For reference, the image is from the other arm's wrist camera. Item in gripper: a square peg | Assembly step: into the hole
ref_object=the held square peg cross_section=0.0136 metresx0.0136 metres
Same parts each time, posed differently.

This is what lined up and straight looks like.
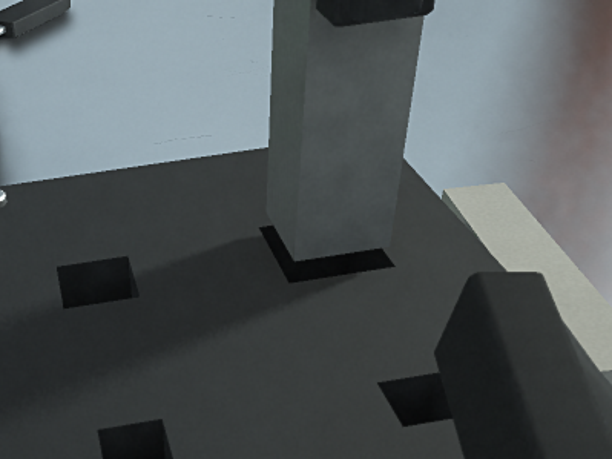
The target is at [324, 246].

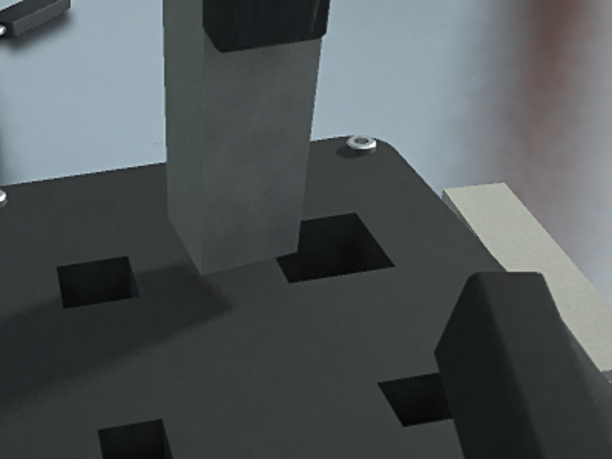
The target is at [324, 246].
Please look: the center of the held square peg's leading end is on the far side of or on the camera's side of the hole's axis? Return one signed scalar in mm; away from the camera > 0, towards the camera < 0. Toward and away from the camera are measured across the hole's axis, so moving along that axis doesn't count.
-6.9
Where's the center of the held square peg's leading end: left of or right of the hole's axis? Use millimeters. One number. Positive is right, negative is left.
-13.2
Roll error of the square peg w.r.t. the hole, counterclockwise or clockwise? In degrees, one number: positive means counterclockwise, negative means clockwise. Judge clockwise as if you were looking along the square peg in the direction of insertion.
+7.4
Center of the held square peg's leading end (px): [230, 233]
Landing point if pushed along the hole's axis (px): [230, 270]

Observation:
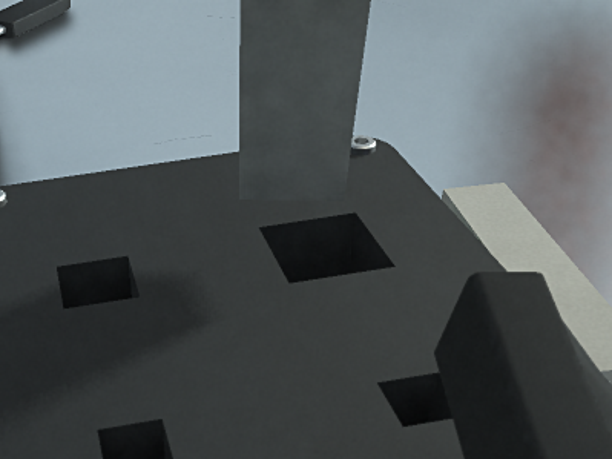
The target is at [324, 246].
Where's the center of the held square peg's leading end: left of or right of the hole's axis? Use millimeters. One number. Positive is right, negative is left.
-5.3
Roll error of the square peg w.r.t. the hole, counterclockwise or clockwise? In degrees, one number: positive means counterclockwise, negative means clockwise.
-17.8
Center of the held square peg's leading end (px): [291, 166]
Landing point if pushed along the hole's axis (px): [287, 245]

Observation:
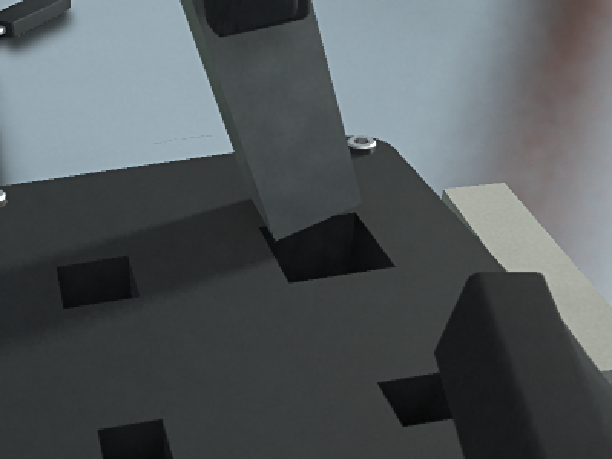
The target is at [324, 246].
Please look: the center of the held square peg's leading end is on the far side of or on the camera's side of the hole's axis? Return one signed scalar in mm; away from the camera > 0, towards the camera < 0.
+9.2
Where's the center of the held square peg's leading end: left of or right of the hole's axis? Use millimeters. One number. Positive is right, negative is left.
-3.5
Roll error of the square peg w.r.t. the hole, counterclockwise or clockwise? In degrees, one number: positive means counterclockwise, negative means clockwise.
+0.4
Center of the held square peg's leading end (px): [303, 200]
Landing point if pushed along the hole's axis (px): [302, 213]

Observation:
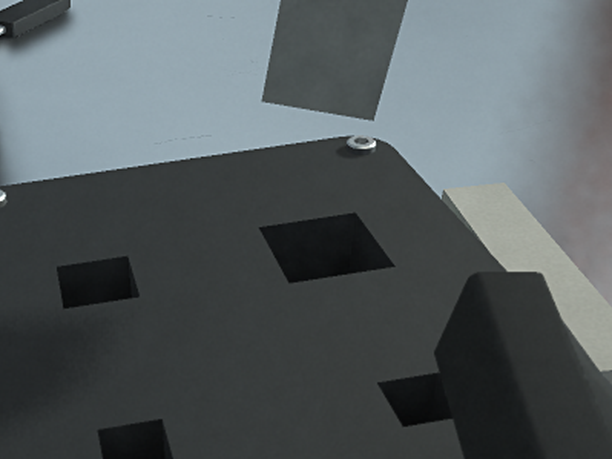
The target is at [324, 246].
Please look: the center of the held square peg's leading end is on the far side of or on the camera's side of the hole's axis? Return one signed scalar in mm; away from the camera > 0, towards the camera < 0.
-1.0
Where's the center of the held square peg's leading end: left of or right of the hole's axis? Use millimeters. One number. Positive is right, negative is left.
-2.2
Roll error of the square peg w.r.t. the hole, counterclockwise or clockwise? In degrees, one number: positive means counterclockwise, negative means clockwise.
-22.7
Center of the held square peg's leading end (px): [320, 90]
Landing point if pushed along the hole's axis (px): [308, 249]

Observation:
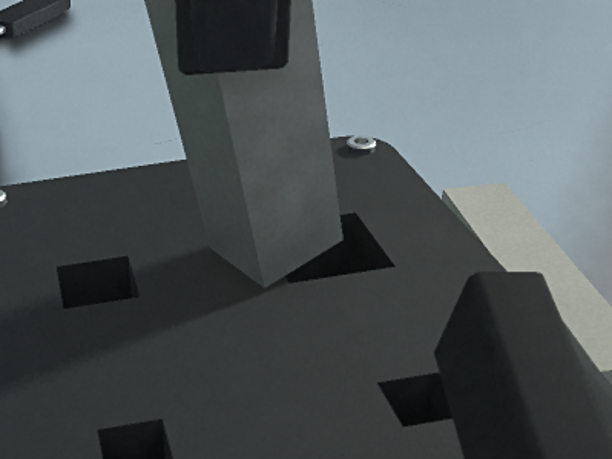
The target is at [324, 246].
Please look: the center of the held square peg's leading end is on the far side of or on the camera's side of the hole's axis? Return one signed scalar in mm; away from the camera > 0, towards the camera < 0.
-2.8
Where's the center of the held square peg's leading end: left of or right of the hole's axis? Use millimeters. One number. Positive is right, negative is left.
-7.1
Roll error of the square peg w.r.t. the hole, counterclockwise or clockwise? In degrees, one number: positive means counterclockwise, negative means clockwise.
+20.0
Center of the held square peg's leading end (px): [274, 244]
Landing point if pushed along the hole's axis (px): [274, 254]

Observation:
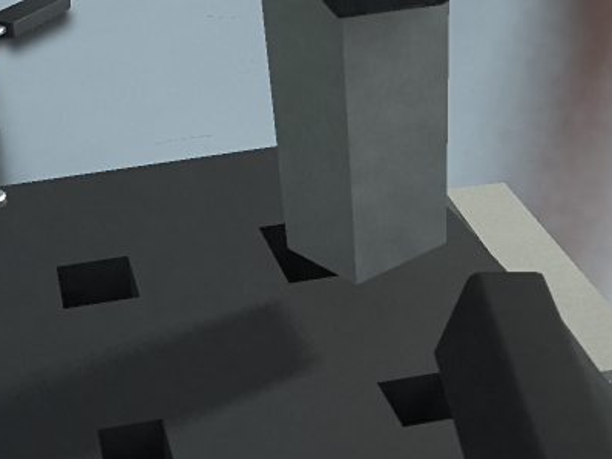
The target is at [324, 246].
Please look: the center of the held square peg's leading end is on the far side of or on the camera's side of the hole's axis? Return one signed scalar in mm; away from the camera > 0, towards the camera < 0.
-13.6
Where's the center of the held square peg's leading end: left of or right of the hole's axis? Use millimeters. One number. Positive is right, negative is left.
+5.3
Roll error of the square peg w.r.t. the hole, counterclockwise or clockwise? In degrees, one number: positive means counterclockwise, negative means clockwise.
+18.7
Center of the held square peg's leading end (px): [364, 245]
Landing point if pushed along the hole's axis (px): [356, 304]

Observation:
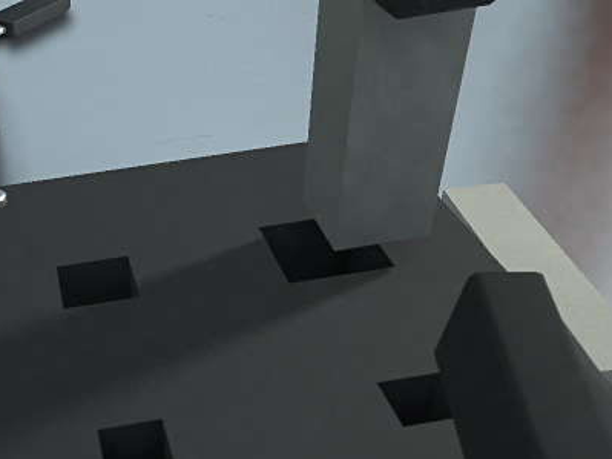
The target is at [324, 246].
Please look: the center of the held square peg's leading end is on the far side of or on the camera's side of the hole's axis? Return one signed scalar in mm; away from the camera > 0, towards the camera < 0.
+2.3
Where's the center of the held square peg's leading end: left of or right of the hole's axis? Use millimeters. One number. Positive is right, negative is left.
+5.1
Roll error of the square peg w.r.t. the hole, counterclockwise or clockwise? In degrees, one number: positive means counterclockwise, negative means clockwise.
+0.2
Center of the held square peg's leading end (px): [363, 216]
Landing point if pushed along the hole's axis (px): [361, 240]
